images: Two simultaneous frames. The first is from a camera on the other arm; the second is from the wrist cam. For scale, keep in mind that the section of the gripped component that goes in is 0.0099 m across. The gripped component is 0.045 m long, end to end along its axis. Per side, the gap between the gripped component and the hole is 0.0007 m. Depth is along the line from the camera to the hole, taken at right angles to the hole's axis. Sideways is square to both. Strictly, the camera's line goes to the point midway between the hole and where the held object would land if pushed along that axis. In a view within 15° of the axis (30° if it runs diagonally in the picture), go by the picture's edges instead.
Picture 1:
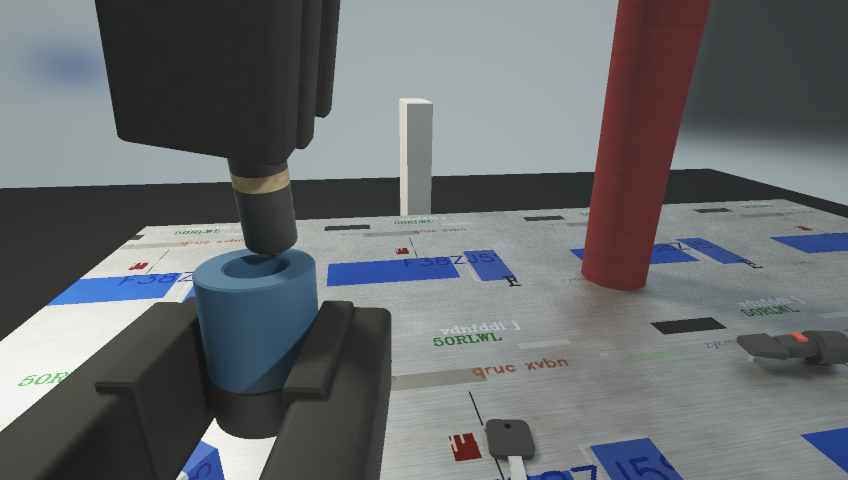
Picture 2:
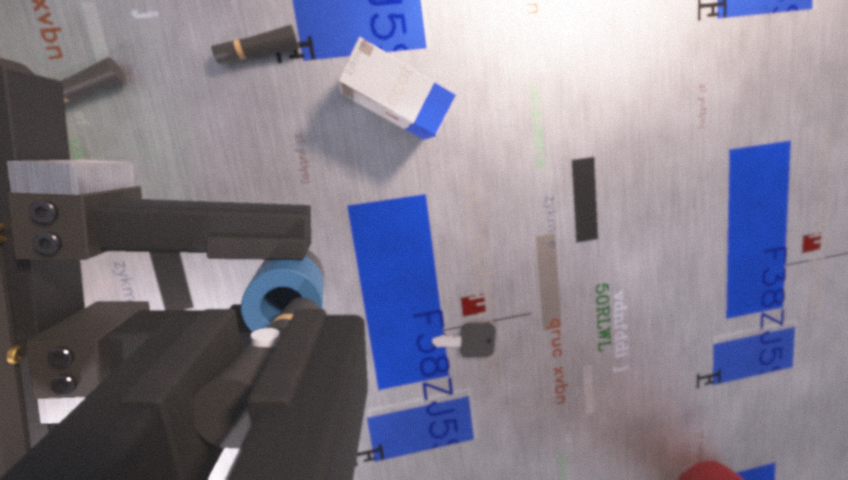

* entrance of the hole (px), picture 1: (256, 265)
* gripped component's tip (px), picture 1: (272, 241)
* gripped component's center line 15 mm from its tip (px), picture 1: (259, 170)
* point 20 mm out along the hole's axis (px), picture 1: (244, 157)
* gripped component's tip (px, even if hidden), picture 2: (303, 314)
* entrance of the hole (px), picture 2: (282, 307)
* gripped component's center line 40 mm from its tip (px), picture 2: (243, 396)
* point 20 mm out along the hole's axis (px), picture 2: (272, 337)
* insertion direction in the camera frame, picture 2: [-0.21, -0.20, 0.96]
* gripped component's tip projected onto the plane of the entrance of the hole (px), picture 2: (304, 310)
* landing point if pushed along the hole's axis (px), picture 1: (273, 254)

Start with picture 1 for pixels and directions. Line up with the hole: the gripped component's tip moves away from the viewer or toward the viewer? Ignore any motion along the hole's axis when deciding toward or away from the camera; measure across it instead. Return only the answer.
toward

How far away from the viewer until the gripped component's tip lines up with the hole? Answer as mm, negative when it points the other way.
-5

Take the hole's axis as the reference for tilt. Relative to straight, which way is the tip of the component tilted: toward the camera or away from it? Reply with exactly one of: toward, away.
away

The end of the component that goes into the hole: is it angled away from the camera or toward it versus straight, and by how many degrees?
Away from the camera, 11°

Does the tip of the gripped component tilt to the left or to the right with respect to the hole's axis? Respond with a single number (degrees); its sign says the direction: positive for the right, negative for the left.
4

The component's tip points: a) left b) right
b

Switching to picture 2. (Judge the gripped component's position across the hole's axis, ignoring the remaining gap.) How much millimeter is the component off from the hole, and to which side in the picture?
6 mm to the right

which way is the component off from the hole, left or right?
right
